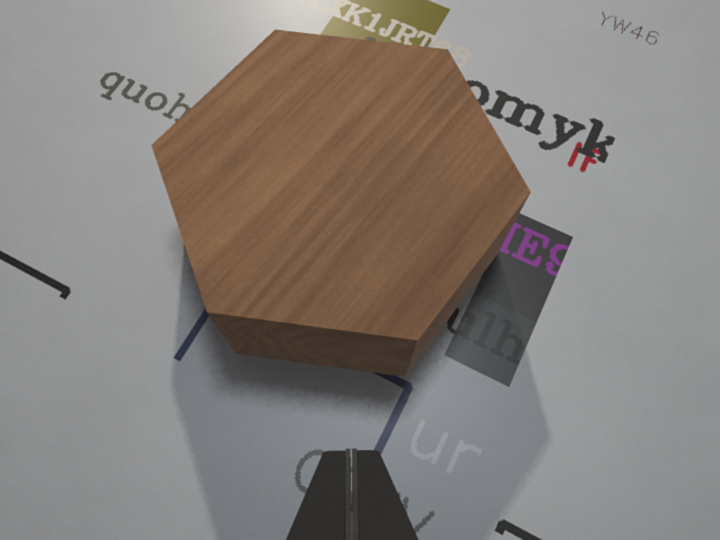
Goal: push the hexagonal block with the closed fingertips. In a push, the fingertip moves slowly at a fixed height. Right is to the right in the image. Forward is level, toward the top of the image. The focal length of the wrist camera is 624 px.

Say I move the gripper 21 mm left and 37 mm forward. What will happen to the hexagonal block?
It slides, and turns clockwise by about 15° (seen from above).

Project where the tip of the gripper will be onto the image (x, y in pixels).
[253, 277]
